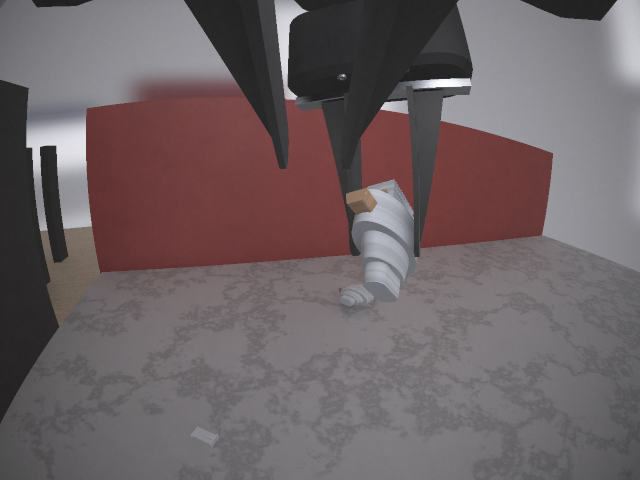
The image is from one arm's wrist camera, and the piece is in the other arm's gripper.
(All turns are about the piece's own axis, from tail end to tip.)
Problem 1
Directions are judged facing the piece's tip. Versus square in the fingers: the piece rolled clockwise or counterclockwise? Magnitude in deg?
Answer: counterclockwise, 17°

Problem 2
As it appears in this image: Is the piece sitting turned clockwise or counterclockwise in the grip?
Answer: counterclockwise

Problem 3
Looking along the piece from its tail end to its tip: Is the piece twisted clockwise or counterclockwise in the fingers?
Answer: clockwise

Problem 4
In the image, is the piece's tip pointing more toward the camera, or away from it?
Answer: toward

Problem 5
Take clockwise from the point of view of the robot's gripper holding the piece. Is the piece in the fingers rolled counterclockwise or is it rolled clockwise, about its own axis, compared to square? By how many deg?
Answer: clockwise, 17°
